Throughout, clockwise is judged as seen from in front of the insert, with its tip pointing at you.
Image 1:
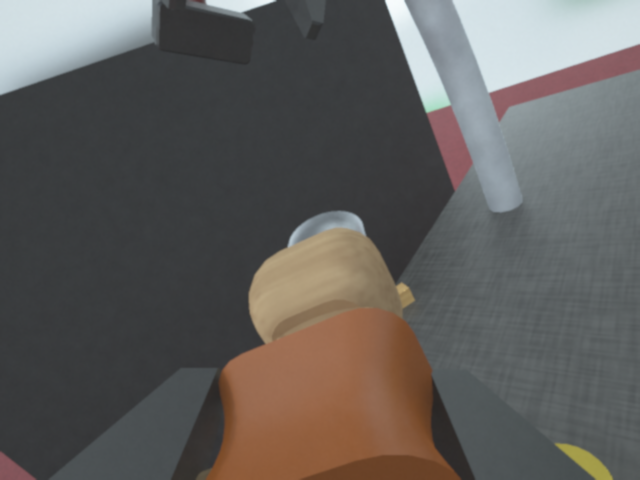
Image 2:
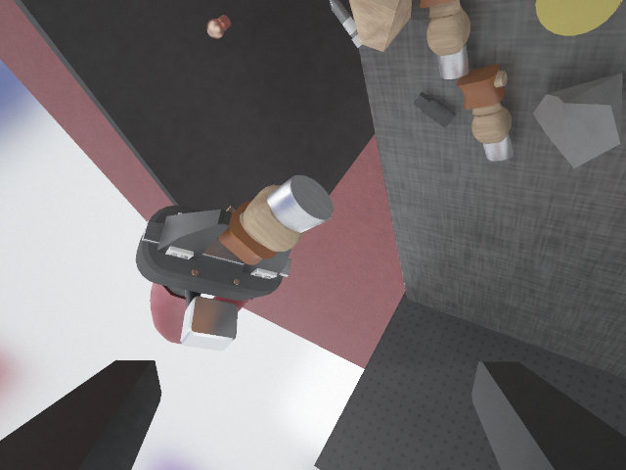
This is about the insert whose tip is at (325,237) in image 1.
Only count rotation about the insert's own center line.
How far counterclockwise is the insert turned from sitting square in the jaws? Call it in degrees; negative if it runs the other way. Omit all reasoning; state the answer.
-26
